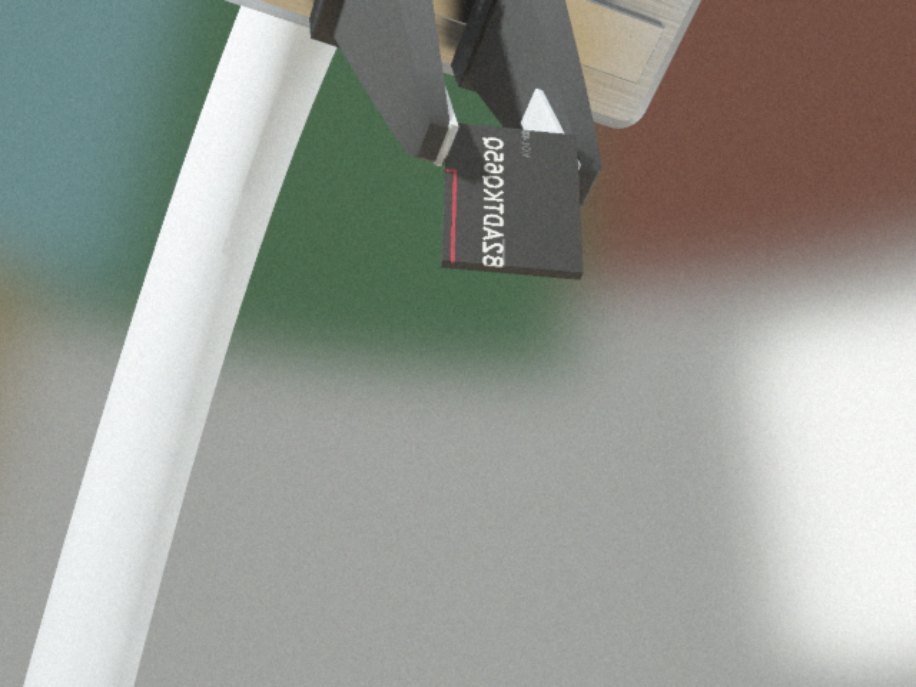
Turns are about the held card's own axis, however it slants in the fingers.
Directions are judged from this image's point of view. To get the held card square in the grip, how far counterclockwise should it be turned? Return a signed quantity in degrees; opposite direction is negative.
-16
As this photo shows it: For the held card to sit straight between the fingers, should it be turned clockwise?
Yes
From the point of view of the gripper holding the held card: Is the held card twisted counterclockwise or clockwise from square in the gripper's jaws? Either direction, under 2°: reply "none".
Clockwise
